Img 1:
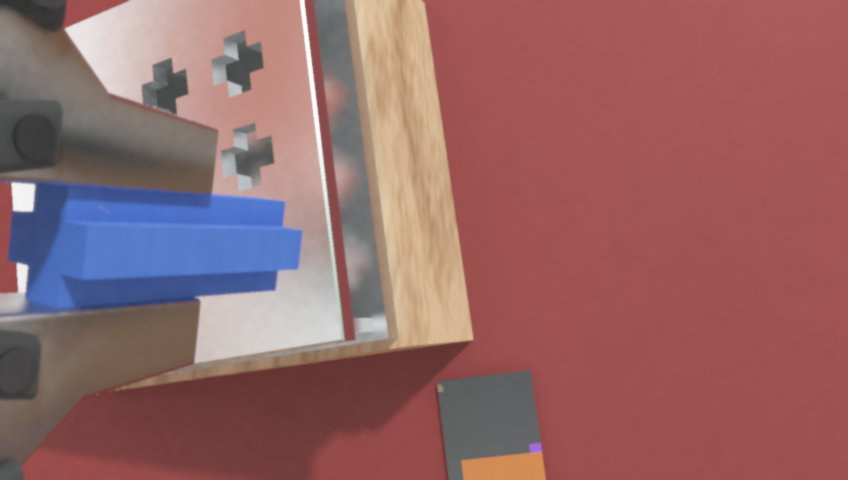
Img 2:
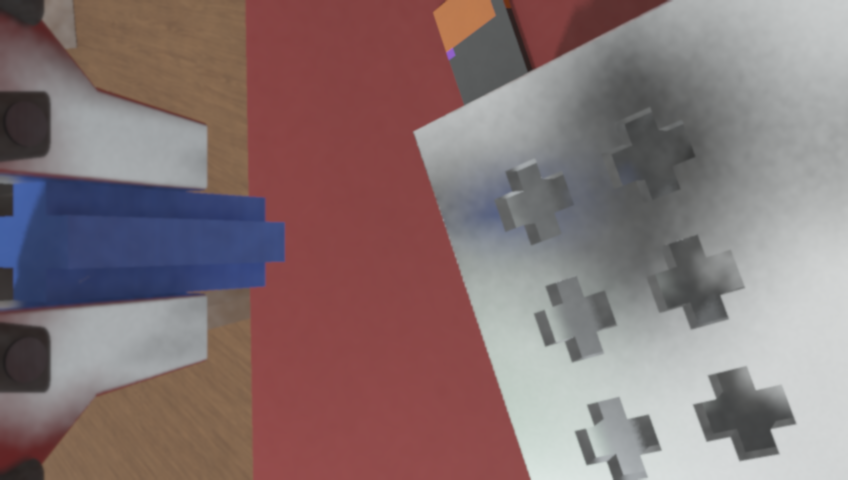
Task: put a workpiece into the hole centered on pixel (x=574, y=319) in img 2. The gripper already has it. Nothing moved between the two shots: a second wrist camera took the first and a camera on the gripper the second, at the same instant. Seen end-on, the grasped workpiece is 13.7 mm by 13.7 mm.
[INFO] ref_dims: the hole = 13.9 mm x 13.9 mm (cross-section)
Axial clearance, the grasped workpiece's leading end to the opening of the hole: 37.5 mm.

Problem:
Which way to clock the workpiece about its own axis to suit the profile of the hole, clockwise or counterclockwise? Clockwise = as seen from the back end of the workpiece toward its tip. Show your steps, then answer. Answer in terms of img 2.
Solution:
Across its tip, its midline runs from (250, 197) to (250, 286)
Matched to the hole, that would run from (239, 200) to (261, 284)
So it's rolled about 19° clockwise
=> counterclockwise
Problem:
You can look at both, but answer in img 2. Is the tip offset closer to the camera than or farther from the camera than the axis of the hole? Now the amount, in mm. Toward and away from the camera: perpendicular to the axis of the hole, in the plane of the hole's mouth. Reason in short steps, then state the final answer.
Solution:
Img 2: tip at (250, 242), hole at (574, 319)
Img 1: tip at (265, 243), hole at (247, 156)
Let g be the gap along the axis, d the offset away from img 2's camera, and s the offset downward in img 2
s ≈ -24.1 mm
In img 2 it looks 40.6 mm out along the axis: 0.41 g + 0.89 d + 0.19 s = 40.6
In img 1 it looks -5.9 mm out along the axis: 0.64 g - 0.72 d + 0.25 s = -5.9
Solving: g = 37.7 mm, d = 33.4 mm
=> farther, 33.4 mm
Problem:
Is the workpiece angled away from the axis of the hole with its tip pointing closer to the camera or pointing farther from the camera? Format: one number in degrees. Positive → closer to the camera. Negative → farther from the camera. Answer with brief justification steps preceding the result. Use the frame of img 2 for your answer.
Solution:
Tip at (250, 242)
30 mm back along its center line: (83, 242)
If it were straight, that would be at (76, 262)
The difference has a component of 10.1 px closer to the camera
At about 4.96 px/mm, that's 10.1 / 4.96 = 2.0 mm
Its back end leans asin(2.0 / 30) = 4° that way, so its tip points farther from the camera
=> -4
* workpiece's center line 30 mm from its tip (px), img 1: (100, 243)
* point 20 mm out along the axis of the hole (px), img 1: (181, 139)
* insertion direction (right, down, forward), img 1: [0.44, 0.08, 0.89]
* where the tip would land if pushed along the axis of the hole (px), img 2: (389, 225)
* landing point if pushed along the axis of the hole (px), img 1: (384, 257)
